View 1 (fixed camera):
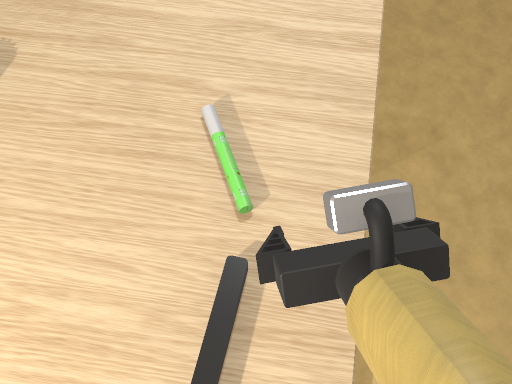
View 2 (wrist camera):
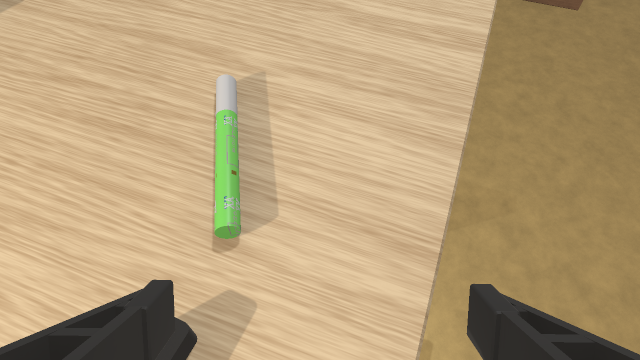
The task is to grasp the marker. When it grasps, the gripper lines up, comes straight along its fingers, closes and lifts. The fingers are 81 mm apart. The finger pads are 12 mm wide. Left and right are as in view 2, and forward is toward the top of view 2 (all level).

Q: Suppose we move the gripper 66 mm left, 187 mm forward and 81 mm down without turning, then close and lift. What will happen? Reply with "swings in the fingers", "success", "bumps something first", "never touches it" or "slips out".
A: never touches it
